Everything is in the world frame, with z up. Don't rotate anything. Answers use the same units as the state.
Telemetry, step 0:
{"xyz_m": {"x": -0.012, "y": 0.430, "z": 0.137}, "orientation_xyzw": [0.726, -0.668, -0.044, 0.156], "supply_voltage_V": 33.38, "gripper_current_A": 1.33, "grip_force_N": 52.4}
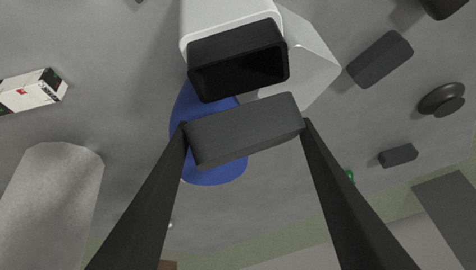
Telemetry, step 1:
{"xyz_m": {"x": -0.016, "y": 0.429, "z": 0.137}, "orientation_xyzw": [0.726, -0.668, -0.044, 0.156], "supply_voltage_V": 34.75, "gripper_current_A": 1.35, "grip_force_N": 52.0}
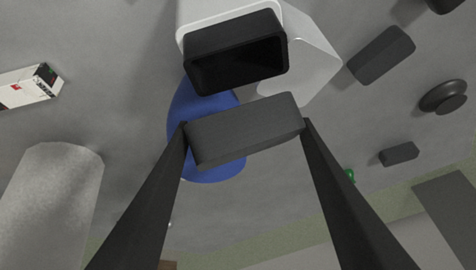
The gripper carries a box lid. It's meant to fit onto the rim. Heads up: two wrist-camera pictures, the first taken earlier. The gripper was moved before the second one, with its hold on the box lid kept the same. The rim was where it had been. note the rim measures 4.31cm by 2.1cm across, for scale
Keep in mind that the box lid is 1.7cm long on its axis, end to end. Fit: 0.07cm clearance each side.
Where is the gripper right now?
{"x": -0.016, "y": 0.429, "z": 0.137}
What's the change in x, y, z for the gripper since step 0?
{"x": -0.004, "y": -0.001, "z": 0.000}
